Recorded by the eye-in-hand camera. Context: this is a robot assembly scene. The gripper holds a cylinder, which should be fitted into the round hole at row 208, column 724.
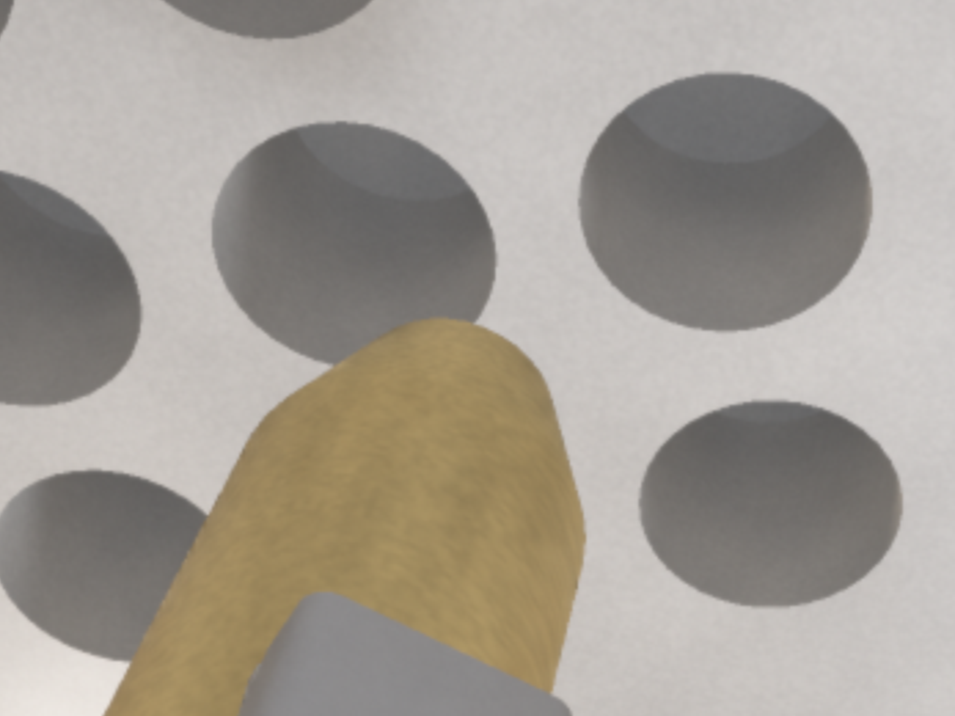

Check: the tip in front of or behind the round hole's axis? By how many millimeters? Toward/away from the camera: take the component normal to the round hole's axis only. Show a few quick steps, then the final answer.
Tip at [451, 409], round hole at [724, 208]
Gap along the axis ≈ 27.3 mm
Pushed straight in, it lands at [490, 231]
Its miss has a component of 52.7 px away from the viewer
Scale that way ≈ 9.99 px/mm
Offset = 52.7 / 9.99 = 5.3 mm
=> behind, 5.3 mm

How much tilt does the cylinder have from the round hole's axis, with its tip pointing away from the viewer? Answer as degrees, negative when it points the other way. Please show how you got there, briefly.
Tip at [451, 409]
20 mm back along its center line: [393, 563]
If it were straight, that would be at [415, 576]
The difference has a component of 9.7 px toward the viewer
At about 11.03 px/mm, that's 9.7 / 11.03 = 0.9 mm
Its tail end leans asin(0.9 / 20) = 3° that way, so its tip points away from the viewer
=> +3

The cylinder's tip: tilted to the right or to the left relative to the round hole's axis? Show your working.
Tip at [451, 409]
20 mm back along its center line: [393, 563]
If it were straight, that would be at [415, 576]
The difference has a component of 22.7 px to the left
At about 14.55 px/mm, that's 22.7 / 14.55 = 1.6 mm
Its tail end leans asin(1.6 / 20) = 5° that way, so its tip points to the right
=> right
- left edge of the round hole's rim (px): [579, 189]
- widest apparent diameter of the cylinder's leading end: 209 px
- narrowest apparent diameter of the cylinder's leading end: 171 px
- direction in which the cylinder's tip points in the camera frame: [0.12, -0.56, 0.82]
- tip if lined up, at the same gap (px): [719, 386]
